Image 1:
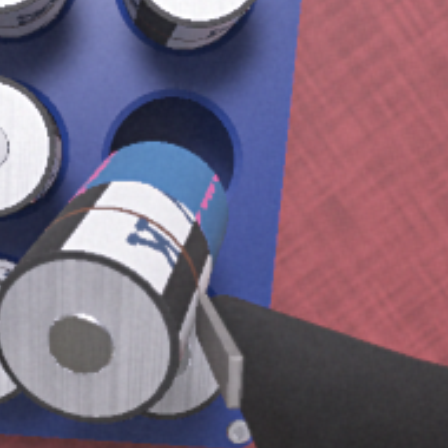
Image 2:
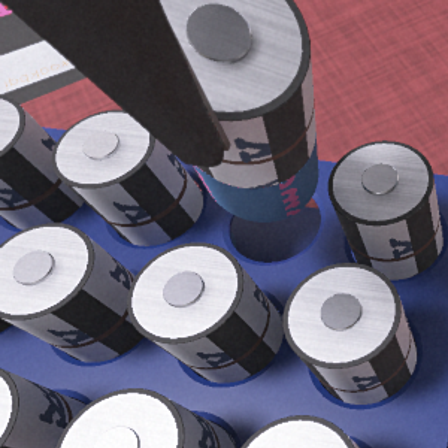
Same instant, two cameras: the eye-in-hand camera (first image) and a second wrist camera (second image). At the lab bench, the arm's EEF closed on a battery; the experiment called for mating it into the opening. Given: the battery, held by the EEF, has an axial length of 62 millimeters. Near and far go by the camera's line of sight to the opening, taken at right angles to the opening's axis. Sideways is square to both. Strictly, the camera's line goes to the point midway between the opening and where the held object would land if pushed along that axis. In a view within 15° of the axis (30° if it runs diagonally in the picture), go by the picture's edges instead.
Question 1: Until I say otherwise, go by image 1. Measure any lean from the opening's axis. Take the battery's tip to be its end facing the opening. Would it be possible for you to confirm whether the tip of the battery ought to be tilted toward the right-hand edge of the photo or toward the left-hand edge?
It ought to be tilted toward the left-hand edge.
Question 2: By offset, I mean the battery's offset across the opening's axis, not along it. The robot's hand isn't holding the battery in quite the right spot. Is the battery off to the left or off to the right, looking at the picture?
It's off to the left.
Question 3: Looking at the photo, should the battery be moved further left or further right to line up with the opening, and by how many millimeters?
Further right, 6.7 mm
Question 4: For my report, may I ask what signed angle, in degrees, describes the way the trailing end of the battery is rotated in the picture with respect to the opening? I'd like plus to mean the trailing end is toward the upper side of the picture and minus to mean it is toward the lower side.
-18°
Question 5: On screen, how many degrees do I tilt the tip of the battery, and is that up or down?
18°, down
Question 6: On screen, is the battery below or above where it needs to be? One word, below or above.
below
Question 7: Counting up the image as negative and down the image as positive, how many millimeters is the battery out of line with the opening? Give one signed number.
+11.6 mm
